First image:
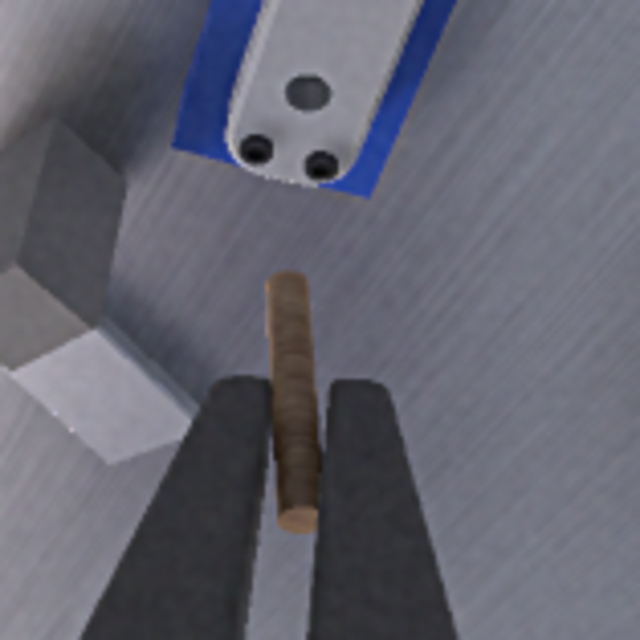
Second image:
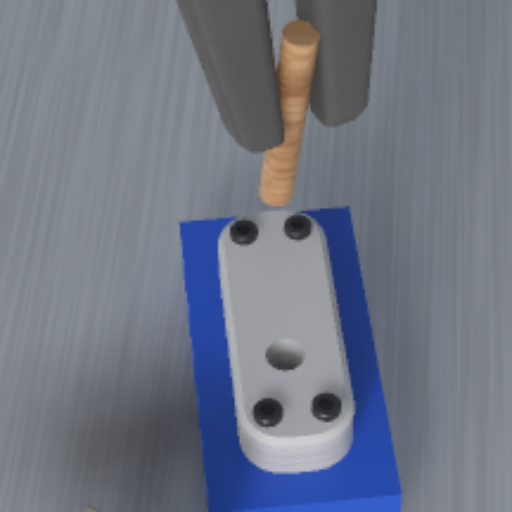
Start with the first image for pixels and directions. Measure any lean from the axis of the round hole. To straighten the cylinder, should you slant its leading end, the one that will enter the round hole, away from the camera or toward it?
away

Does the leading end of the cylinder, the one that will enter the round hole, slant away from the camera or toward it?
toward

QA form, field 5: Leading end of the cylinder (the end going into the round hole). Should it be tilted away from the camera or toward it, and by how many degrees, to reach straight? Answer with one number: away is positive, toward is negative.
2.3°

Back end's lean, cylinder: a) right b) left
a

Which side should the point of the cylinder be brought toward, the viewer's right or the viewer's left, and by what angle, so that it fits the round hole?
The viewer's right, 6.1°

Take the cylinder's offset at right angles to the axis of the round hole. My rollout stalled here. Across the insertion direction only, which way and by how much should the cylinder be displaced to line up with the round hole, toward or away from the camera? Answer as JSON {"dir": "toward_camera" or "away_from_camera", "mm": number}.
{"dir": "away_from_camera", "mm": 1.8}

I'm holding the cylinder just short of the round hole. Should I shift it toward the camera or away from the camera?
I should shift it away from the camera.
